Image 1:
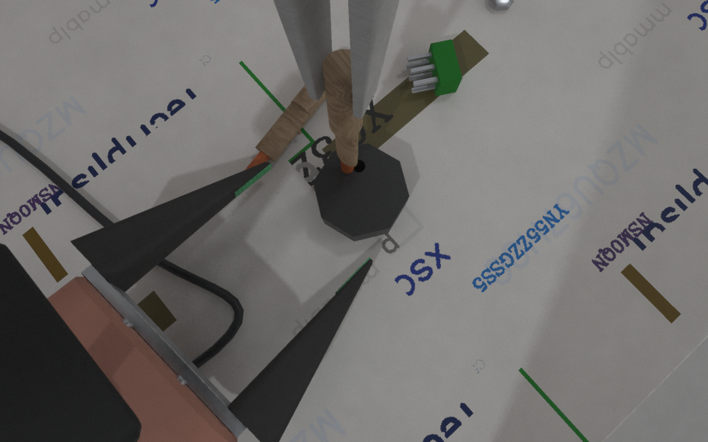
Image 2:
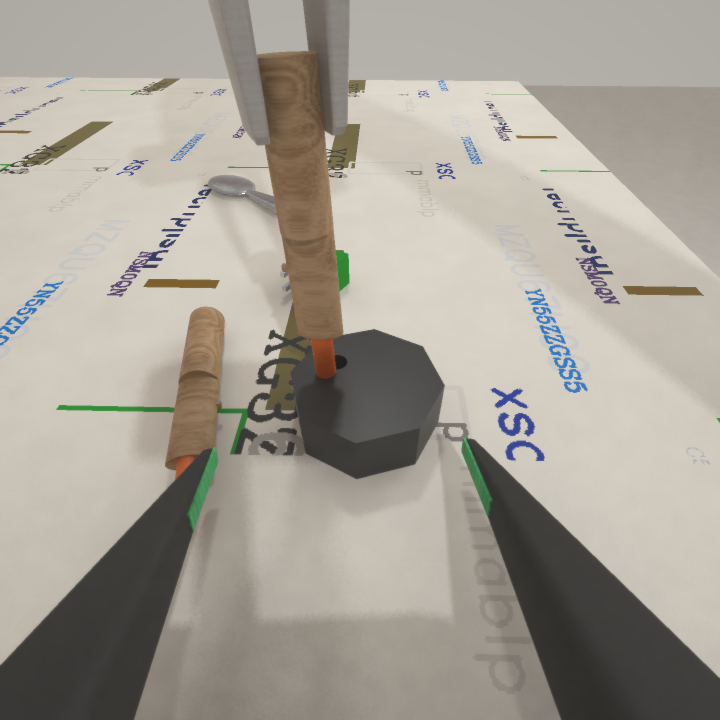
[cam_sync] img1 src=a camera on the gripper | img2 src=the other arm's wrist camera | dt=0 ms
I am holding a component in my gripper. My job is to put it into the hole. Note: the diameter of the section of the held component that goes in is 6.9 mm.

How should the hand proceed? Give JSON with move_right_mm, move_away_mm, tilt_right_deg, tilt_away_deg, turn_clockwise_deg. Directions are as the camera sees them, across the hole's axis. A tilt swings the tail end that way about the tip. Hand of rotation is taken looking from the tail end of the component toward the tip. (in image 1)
{"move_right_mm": 6.3, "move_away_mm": 0.5, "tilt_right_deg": -2, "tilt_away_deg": -5, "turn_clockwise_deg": 0}
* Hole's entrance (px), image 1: [358, 166]
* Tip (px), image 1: [347, 167]
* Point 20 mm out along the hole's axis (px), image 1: [358, 153]
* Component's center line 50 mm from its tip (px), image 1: [345, 123]
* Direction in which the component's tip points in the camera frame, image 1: [0.00, 0.25, 0.97]
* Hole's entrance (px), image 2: [337, 362]
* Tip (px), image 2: [326, 371]
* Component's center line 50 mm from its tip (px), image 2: [307, 232]
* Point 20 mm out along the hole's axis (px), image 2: [334, 317]
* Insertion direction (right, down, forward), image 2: [0.00, 0.73, 0.68]
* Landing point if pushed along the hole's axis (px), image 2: [326, 372]
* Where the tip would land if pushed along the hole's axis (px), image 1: [347, 167]
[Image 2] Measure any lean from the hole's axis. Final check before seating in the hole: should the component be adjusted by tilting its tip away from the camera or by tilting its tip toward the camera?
It should be adjusted by tilting its tip 5° away from the camera.
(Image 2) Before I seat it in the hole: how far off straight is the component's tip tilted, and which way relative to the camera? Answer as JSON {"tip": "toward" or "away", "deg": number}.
{"tip": "toward", "deg": 5}
